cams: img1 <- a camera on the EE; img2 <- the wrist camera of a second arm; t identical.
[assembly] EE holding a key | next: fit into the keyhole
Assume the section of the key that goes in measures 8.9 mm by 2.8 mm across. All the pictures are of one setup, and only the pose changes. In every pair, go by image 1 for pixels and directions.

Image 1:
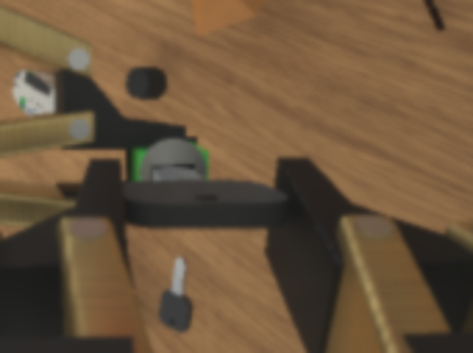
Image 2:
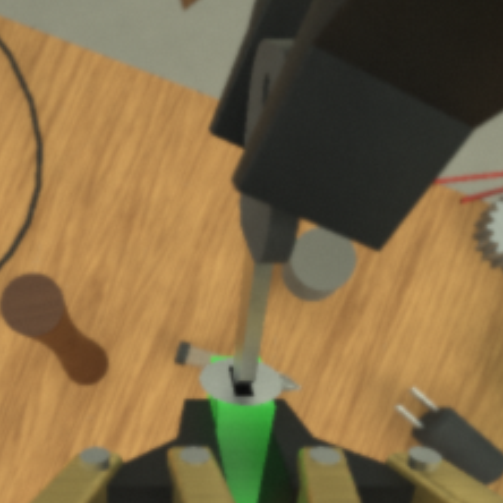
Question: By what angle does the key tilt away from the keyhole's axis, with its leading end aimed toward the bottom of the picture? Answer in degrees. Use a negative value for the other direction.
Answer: 0
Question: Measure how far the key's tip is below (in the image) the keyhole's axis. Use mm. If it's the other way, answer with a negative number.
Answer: 0.1
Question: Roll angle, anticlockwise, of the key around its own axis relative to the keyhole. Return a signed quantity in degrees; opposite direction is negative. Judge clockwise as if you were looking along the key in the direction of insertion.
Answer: 0
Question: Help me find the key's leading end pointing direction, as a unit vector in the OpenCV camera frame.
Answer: [-0.01, -0.11, 0.99]
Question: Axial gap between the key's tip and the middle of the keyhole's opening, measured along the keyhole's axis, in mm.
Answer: 0.2 mm

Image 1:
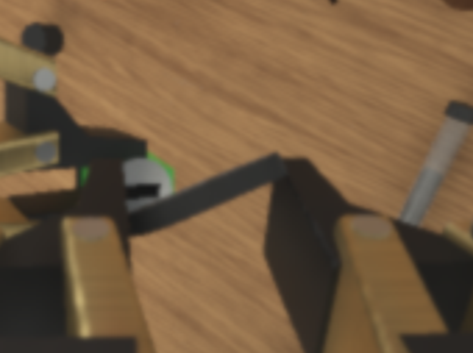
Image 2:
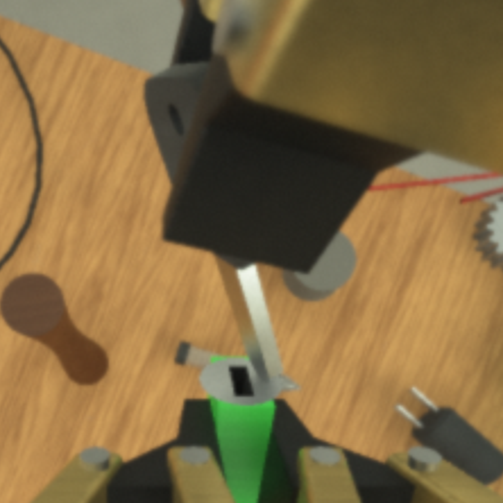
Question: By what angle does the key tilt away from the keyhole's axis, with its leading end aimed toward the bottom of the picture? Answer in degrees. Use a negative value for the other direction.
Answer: 21
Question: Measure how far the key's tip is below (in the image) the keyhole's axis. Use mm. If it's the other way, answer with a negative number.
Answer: 4.8
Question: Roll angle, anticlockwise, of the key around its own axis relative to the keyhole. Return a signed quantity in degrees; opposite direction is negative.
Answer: 19
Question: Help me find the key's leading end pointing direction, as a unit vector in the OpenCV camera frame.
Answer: [-0.19, 0.15, 0.97]
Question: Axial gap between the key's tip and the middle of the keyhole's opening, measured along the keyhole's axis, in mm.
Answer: 0.8 mm

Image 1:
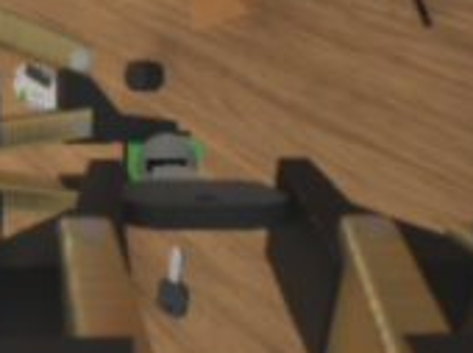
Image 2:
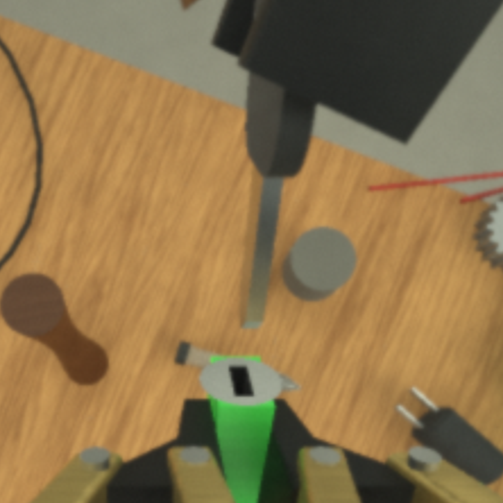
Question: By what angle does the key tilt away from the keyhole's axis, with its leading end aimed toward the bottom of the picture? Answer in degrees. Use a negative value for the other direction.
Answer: 0
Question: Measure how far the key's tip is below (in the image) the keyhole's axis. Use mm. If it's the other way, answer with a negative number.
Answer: 0.0
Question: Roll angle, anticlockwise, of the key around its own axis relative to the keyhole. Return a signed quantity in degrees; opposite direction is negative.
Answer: 0
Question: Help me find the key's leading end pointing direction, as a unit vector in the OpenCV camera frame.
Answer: [-0.01, -0.12, 0.99]
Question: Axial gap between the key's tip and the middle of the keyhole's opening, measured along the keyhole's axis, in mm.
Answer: 11.4 mm

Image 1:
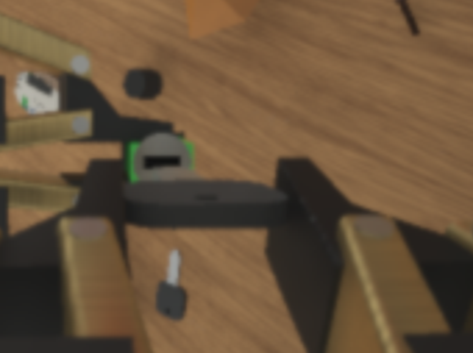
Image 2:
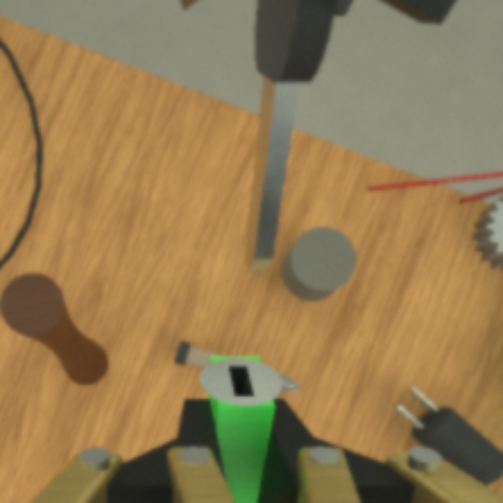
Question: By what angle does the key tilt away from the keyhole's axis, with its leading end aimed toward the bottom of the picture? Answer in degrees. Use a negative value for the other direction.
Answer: 0
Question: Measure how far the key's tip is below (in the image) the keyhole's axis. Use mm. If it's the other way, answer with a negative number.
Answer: 0.0
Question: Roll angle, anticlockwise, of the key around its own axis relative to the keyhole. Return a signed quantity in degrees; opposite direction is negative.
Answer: 0
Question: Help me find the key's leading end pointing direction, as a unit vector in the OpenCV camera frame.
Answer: [-0.01, -0.11, 0.99]
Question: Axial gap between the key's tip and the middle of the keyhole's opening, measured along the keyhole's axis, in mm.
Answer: 21.6 mm

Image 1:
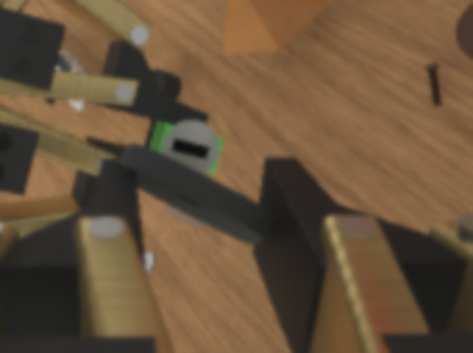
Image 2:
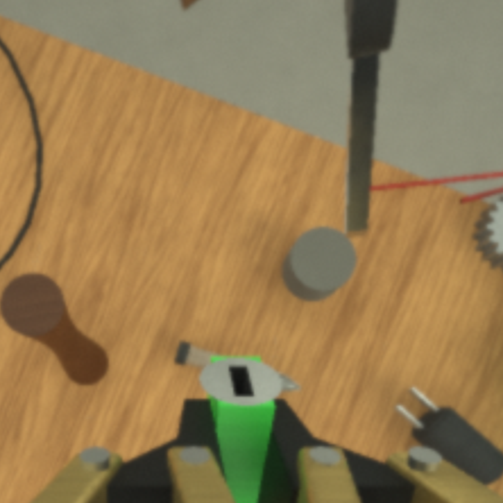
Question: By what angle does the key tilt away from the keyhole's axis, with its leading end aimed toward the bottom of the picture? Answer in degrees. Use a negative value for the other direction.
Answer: 16
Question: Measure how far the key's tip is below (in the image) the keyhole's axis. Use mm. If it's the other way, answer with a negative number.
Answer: 12.9
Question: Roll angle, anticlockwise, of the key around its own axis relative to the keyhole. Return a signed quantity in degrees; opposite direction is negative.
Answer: -13
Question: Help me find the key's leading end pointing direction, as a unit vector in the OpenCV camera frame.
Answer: [0.10, 0.17, 0.98]
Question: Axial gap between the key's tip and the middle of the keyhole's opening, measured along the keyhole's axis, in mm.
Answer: 27.5 mm
